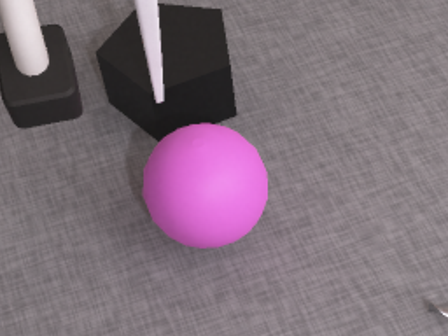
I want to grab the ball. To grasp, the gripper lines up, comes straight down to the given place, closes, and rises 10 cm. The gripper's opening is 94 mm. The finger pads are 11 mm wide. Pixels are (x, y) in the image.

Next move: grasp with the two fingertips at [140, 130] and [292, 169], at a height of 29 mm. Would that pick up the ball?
No.
